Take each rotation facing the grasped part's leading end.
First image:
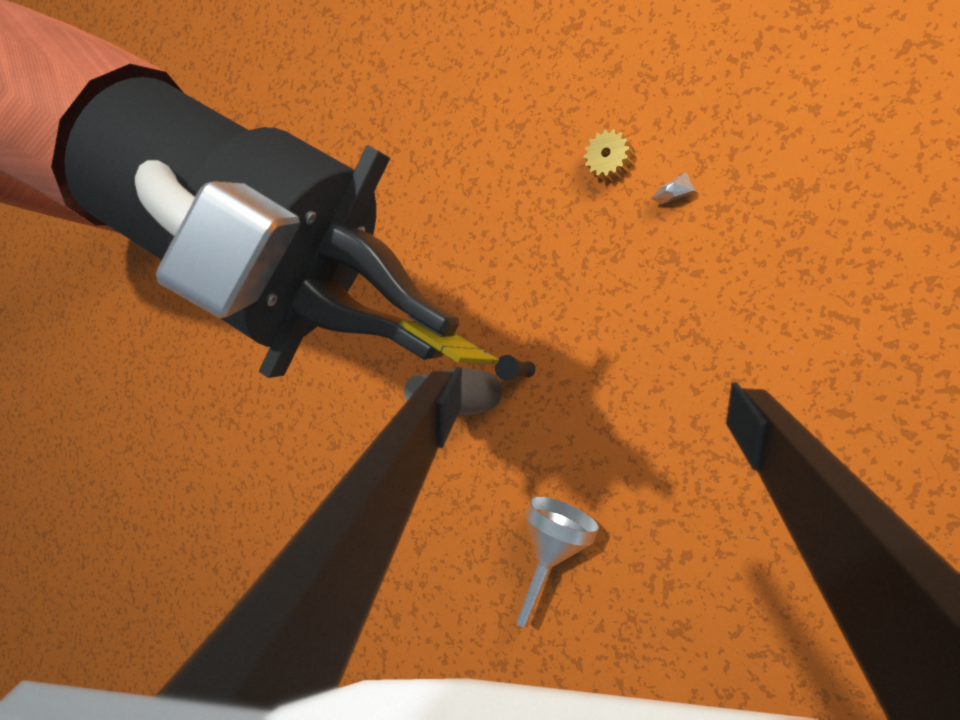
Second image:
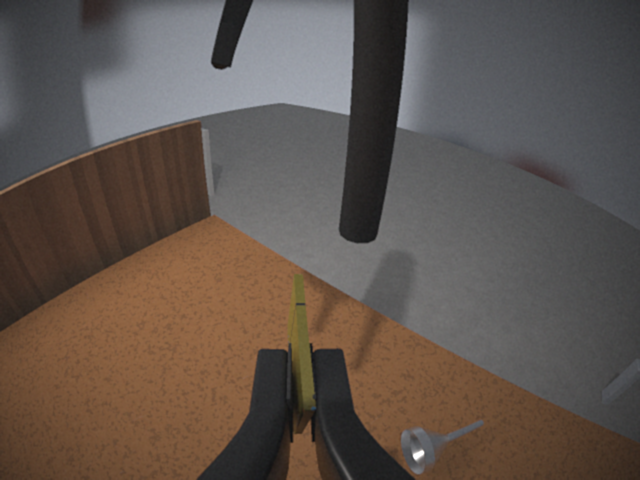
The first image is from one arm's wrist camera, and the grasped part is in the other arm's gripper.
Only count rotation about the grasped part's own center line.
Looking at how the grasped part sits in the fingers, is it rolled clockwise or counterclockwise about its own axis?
Counterclockwise
